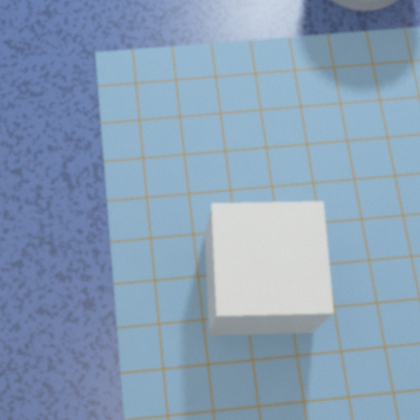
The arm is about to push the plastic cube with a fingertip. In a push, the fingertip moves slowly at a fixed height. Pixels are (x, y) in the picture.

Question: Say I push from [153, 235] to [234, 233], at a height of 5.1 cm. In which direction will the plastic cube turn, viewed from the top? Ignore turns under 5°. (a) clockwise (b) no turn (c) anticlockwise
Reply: a
